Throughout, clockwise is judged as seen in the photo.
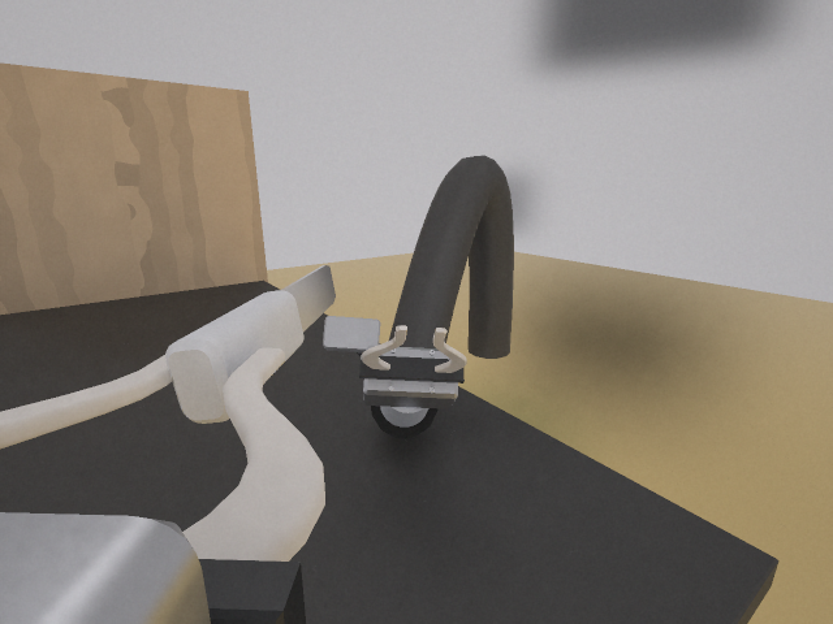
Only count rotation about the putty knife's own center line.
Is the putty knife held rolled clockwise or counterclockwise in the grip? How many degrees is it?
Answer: Counterclockwise, 8°
